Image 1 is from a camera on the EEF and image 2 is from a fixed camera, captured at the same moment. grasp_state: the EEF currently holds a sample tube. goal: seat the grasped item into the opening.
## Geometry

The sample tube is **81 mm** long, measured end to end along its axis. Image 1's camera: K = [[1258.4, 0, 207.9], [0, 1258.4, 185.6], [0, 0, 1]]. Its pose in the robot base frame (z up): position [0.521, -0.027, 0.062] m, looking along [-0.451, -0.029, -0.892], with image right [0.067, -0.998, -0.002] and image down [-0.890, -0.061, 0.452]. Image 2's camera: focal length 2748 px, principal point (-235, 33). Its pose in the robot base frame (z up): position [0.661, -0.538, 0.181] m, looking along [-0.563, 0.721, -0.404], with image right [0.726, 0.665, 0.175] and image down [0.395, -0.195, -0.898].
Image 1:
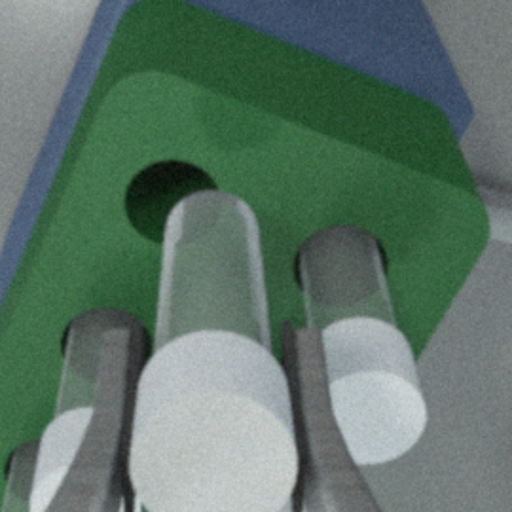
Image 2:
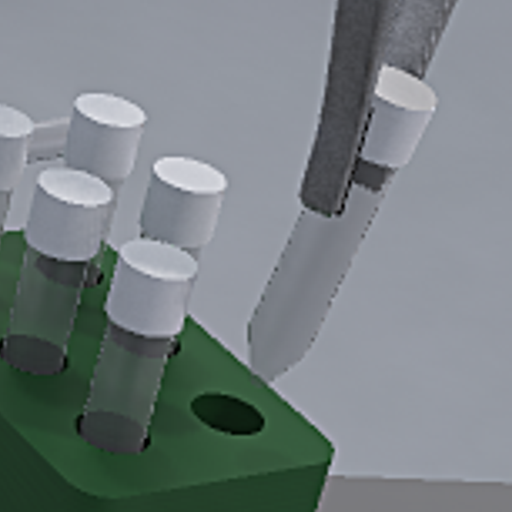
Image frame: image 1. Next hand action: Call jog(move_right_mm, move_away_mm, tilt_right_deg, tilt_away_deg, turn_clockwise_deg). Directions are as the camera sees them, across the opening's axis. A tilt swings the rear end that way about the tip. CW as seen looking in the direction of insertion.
jog(-6.6, 7.6, 0, 8, 0)
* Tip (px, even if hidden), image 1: (211, 206)
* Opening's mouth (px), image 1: (172, 203)
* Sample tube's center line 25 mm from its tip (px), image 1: (212, 263)
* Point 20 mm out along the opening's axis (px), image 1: (169, 260)
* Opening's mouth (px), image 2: (227, 414)
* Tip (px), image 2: (257, 382)
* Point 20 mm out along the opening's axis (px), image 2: (248, 340)
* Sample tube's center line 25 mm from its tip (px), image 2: (298, 295)
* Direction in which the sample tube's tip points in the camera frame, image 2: [-0.28, 0.83, 0.48]
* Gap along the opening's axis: 15.1 mm
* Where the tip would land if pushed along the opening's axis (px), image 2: (240, 438)
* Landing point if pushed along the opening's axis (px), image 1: (211, 166)
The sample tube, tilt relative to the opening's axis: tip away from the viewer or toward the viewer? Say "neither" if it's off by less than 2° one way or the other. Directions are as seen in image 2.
Away
